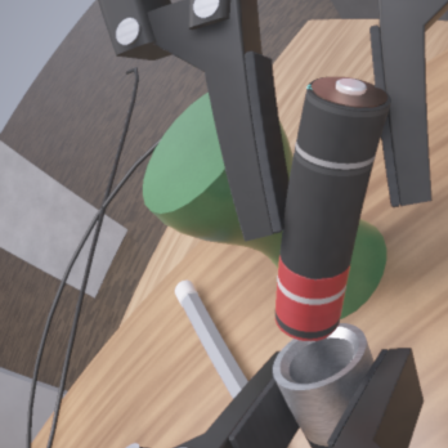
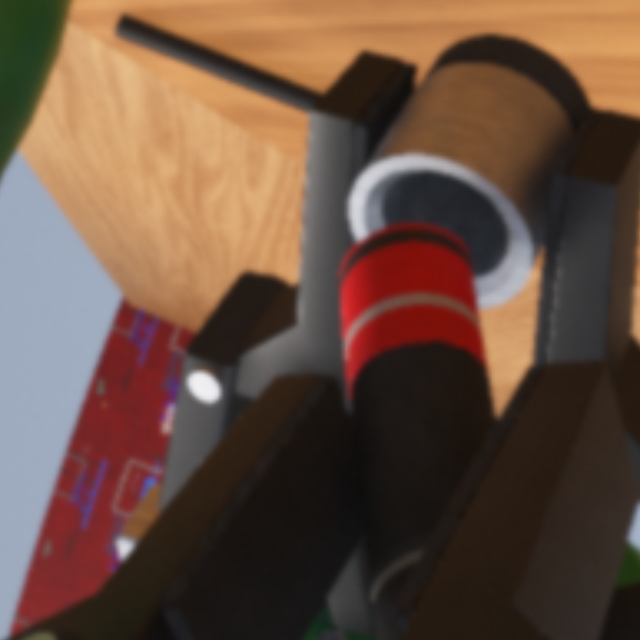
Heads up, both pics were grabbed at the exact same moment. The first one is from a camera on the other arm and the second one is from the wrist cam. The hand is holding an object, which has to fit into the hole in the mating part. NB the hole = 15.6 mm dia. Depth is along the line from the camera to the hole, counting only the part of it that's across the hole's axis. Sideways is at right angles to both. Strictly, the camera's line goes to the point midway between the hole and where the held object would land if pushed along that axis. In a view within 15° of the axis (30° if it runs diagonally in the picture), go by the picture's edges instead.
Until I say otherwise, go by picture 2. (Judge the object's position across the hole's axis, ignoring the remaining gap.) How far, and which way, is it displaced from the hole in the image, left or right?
1.5 mm left

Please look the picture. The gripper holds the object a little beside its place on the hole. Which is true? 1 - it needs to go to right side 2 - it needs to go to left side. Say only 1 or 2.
1

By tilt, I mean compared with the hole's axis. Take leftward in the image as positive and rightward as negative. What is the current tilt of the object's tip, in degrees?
24°

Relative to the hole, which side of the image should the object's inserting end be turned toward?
Right

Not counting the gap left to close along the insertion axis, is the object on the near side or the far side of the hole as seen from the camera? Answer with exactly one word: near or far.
near

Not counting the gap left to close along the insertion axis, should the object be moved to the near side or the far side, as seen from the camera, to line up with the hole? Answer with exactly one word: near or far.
far

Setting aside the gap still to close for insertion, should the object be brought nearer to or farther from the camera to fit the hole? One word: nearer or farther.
farther
